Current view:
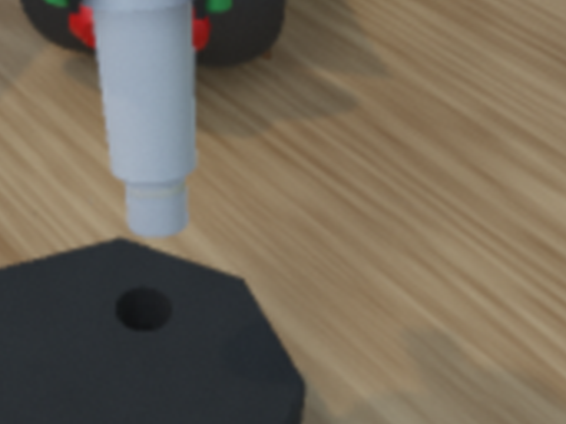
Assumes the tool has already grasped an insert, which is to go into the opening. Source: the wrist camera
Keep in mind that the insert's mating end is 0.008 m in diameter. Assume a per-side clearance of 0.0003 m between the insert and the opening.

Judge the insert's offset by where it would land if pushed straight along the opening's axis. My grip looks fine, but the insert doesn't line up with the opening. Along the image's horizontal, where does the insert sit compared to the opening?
To the right of it.
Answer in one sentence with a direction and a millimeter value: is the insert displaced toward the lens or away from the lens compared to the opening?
It is displaced 4.1 mm toward the lens.
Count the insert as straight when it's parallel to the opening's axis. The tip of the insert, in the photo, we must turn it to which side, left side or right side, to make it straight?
left
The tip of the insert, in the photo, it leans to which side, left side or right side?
right
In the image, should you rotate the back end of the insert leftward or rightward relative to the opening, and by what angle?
Rightward, 5°
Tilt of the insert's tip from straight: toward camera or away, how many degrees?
Toward, 21°
